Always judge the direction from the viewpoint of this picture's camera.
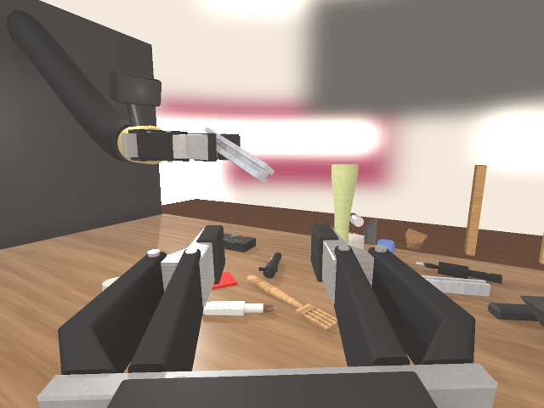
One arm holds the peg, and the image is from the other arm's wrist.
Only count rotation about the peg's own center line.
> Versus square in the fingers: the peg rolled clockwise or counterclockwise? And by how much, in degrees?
Clockwise, 30°
